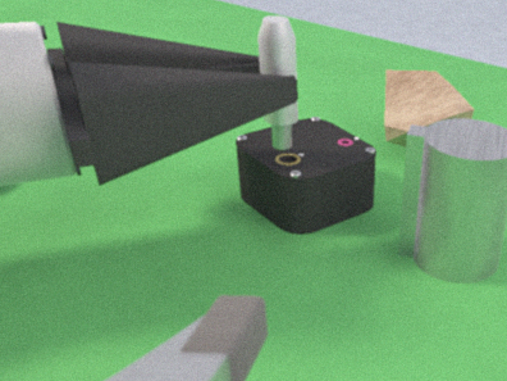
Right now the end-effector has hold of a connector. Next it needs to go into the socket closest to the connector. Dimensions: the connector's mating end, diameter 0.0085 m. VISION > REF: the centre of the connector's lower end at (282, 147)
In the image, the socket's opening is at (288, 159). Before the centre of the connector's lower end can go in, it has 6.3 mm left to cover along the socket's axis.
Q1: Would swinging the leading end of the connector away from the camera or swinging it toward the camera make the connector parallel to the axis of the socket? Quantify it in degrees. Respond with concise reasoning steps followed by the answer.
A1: If it were straight, the connector would be seen about 65° from end-on
It's seen about 65° from end-on
Its top leans 65 - 65 = 0°
=> 0 deg
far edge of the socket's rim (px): (287, 154)
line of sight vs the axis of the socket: 64 deg
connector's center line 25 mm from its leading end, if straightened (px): (279, 94)
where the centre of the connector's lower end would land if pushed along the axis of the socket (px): (283, 160)
